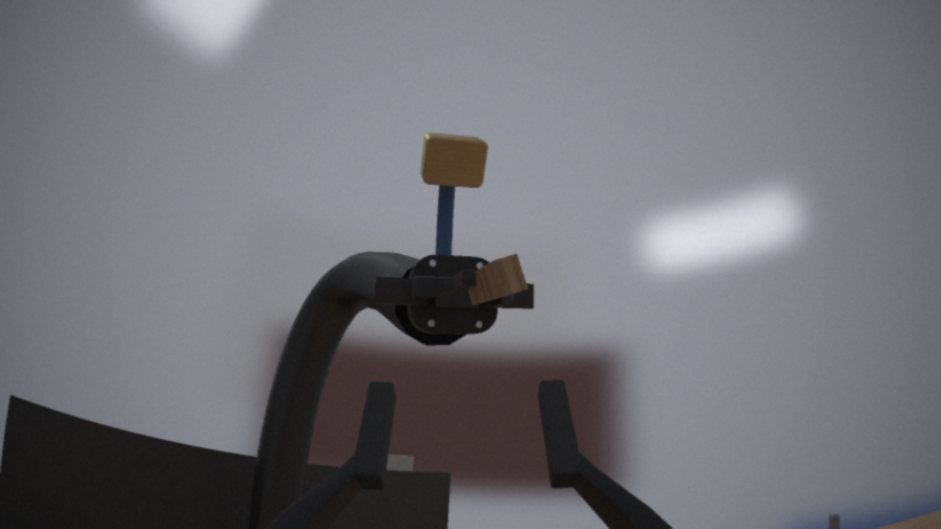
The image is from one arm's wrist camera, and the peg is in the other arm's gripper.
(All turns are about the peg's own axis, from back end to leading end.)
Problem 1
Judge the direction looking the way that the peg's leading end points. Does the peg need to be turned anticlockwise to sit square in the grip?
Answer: yes
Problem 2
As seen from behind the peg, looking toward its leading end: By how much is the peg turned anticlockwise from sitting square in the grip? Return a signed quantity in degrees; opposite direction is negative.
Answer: -19
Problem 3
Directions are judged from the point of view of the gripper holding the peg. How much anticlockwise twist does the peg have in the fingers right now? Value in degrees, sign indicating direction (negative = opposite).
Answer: -19
